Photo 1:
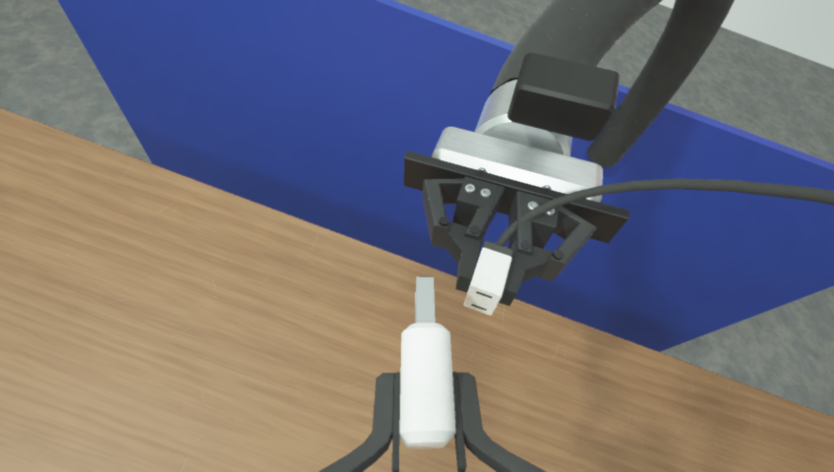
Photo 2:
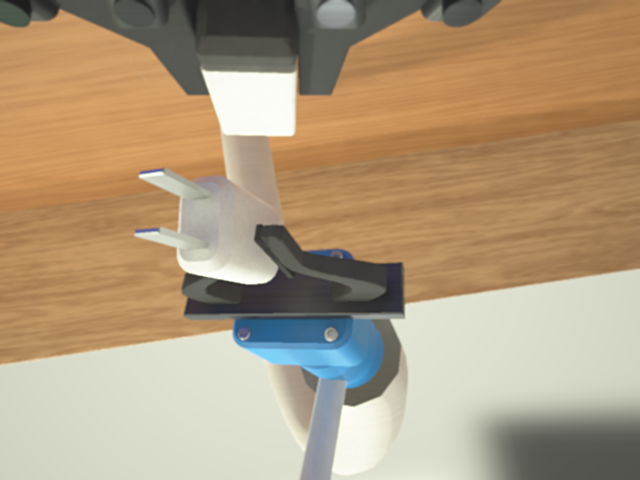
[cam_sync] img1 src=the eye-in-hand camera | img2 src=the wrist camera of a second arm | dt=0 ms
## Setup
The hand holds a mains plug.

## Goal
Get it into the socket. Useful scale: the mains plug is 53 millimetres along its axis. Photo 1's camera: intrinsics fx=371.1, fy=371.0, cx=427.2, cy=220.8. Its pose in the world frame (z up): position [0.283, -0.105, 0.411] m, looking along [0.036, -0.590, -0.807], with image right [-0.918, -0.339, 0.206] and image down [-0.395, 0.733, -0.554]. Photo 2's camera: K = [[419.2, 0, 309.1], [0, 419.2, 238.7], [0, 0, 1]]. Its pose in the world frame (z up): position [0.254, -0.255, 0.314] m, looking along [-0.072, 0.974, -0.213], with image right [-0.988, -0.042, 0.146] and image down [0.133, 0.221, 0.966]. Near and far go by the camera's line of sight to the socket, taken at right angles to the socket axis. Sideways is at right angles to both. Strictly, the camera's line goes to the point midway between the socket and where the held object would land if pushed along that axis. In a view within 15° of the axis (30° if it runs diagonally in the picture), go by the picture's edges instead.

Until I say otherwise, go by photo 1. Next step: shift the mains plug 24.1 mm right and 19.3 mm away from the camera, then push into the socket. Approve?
Not yet. Tilt the mains plug's tail end 21° left, pivoting on its tip. Then make that move, and slide it straight in.
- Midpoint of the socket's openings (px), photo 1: (481, 301)
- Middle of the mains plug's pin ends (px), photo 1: (423, 284)
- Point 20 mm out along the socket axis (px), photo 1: (468, 344)
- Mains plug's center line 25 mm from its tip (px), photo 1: (425, 351)
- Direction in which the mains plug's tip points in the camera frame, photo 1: [-0.02, -0.81, 0.59]
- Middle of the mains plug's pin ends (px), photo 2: (148, 200)
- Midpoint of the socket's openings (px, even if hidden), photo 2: (260, 84)
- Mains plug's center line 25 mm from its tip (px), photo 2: (213, 226)
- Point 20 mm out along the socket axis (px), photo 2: (266, 132)
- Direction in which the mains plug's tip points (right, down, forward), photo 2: [-0.32, -0.19, -0.93]
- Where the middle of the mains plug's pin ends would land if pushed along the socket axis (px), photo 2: (126, 181)
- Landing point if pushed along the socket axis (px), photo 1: (434, 260)
